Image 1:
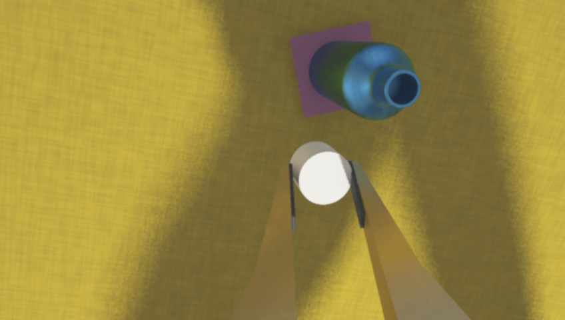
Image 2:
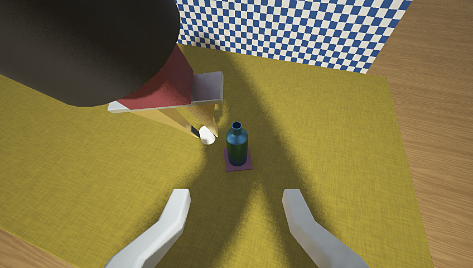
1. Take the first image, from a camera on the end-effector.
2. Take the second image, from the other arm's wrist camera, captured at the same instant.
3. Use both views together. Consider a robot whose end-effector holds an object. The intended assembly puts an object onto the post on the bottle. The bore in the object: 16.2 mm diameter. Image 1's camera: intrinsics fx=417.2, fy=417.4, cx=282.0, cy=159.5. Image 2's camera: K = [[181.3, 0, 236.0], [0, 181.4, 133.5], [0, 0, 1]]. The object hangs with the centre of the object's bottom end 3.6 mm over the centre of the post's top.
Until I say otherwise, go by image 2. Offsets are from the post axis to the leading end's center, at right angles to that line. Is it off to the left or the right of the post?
left

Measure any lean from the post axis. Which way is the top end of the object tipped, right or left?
It's tipped right.

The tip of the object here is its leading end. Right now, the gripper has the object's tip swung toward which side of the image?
Left

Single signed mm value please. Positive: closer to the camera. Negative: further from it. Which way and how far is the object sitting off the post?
18.9

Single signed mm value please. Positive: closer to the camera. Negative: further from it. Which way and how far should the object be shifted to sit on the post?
-18.9
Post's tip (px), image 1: (403, 89)
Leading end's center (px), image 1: (314, 165)
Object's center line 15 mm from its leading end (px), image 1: (325, 177)
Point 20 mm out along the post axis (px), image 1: (428, 96)
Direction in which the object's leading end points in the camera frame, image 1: [-0.19, -0.27, 0.94]
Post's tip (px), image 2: (236, 125)
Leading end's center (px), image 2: (208, 138)
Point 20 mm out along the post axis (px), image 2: (236, 115)
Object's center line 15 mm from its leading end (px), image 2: (207, 131)
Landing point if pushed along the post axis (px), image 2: (208, 140)
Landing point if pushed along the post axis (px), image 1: (312, 162)

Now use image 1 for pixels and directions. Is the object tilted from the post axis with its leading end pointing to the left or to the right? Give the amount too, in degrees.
Left, 2°
